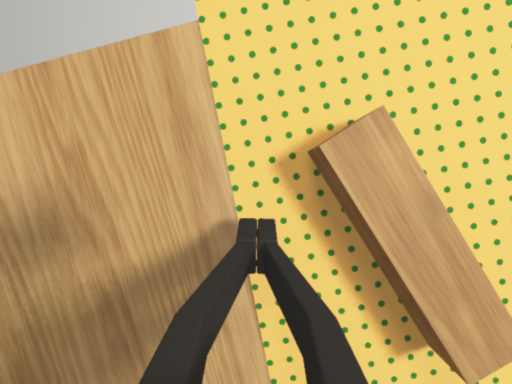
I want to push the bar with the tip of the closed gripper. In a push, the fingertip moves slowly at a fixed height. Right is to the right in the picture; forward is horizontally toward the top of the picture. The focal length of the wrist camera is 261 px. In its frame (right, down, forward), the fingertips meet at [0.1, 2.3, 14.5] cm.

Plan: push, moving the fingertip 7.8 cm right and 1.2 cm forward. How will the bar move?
It slides, and turns clockwise by about 25° (seen from above).
